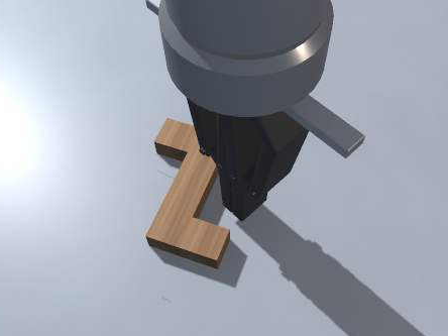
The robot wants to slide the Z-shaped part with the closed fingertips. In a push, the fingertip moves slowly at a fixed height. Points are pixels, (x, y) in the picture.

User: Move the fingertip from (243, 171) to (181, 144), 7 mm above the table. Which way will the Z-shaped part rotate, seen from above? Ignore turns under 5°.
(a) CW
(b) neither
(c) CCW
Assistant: c
